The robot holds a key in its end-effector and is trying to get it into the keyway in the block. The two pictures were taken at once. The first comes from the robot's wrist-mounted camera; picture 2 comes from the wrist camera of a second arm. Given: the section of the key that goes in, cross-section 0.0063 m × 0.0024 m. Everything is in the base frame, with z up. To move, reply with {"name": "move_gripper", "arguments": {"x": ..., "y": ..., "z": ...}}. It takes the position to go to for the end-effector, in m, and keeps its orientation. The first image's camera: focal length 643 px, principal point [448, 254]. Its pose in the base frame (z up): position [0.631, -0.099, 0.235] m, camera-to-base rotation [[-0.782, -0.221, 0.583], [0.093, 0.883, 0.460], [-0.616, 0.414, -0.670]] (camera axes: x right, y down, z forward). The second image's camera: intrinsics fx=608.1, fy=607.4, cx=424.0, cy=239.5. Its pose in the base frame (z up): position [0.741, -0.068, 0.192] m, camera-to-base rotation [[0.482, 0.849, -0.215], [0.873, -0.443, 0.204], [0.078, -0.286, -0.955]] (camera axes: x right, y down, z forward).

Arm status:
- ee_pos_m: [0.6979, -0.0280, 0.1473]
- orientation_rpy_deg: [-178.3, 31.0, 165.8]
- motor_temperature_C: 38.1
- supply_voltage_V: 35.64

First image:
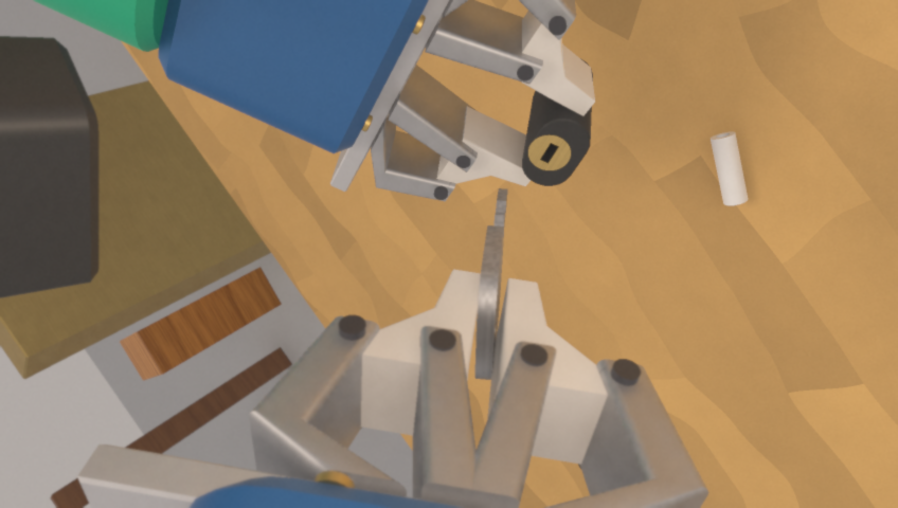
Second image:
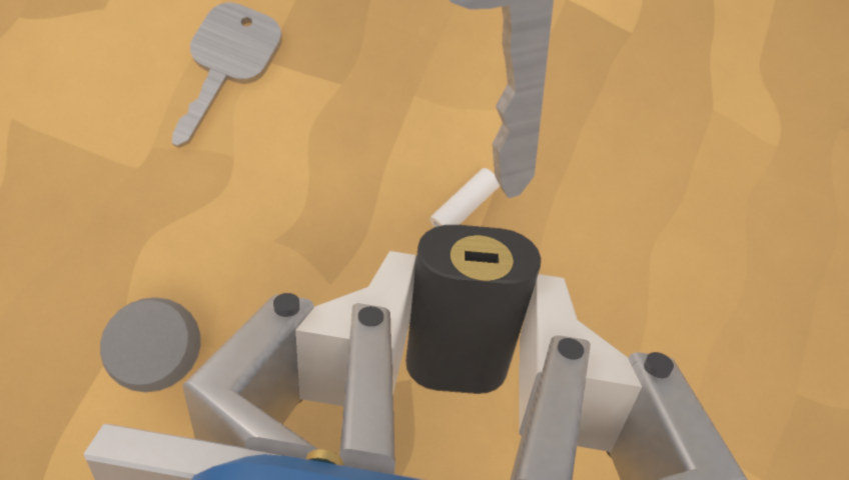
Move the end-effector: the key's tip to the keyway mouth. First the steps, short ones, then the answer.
Now at [0.6979, -0.0280, 0.1473]
Move by [0.0025, -0.0012, -0.0281]
x: 0.6979 + 0.0025 = 0.7004
y: -0.0280 - 0.0012 = -0.0292
z: 0.1473 - 0.0281 = 0.1192
Answer: {"name": "move_gripper", "arguments": {"x": 0.7004, "y": -0.0292, "z": 0.1192}}
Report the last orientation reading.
[-178.3, 31.0, 165.8]
